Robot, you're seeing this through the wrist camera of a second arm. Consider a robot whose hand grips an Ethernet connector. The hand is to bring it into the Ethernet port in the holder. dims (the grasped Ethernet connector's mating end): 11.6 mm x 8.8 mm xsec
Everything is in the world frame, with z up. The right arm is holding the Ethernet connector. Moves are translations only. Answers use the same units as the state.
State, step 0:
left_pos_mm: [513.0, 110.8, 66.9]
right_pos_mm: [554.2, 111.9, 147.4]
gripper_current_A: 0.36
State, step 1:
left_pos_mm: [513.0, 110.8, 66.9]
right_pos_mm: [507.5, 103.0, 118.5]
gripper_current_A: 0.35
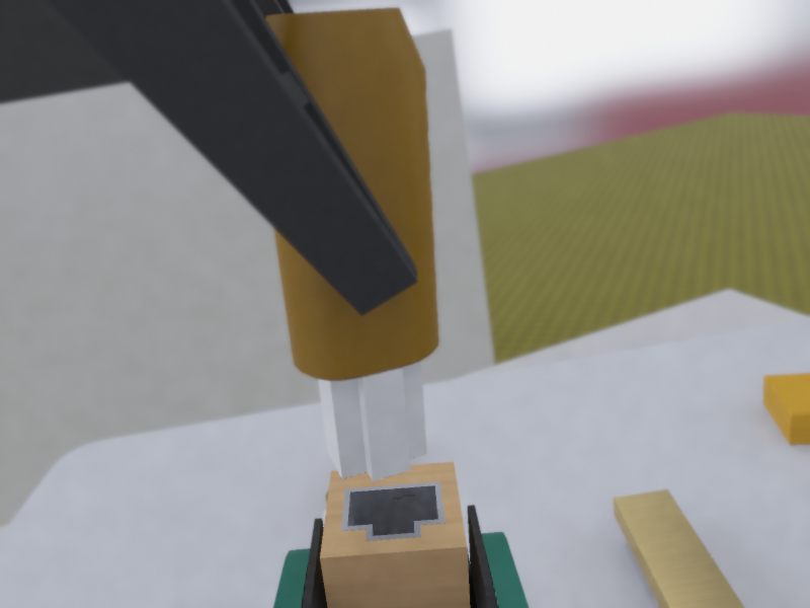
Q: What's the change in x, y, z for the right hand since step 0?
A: [-46.7, -8.9, -28.9]
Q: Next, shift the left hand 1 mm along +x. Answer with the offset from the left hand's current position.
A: [1.0, 0.0, 0.0]
